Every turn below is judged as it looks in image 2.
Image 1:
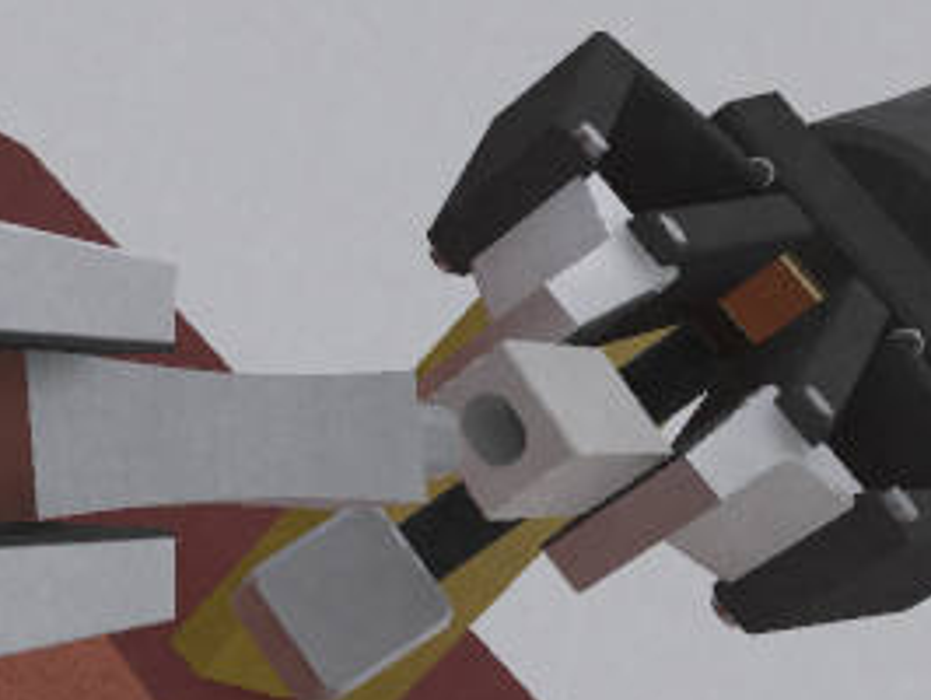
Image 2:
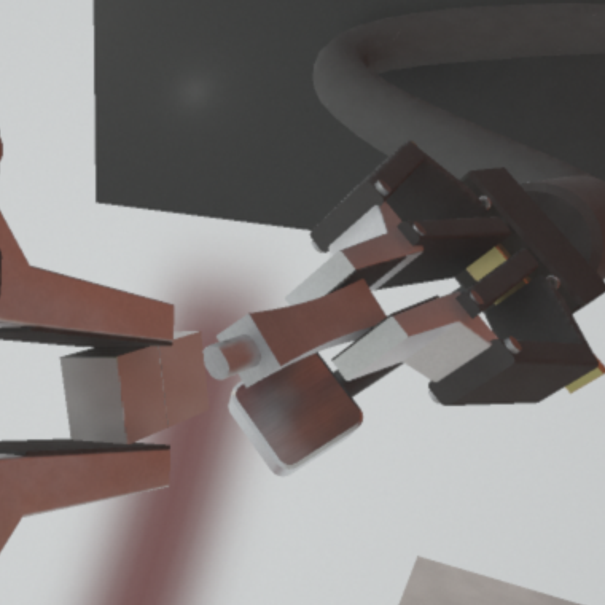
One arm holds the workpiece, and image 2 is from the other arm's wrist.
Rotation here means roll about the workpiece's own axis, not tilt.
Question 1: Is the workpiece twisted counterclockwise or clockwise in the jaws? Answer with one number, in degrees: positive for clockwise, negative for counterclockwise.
6
